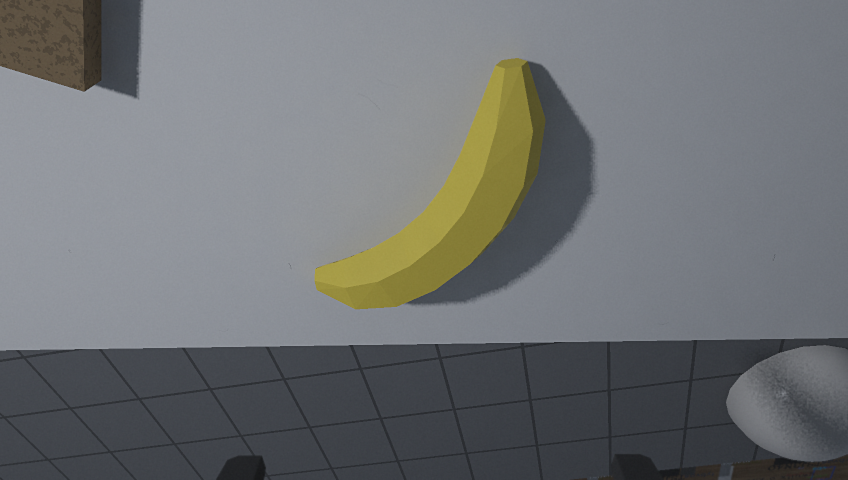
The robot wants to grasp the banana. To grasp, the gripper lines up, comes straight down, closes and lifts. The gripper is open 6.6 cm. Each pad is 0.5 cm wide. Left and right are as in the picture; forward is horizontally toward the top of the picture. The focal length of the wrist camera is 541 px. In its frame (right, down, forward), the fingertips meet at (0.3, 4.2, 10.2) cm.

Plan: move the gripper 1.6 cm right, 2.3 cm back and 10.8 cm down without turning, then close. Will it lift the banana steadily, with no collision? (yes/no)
no

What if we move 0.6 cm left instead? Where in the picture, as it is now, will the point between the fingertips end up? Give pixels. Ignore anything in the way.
(406, 460)

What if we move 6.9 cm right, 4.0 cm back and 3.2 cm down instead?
(681, 442)

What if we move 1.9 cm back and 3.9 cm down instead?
(434, 369)

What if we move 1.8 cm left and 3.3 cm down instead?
(360, 336)

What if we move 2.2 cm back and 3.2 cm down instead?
(434, 397)

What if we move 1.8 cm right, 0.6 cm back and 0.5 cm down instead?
(526, 456)
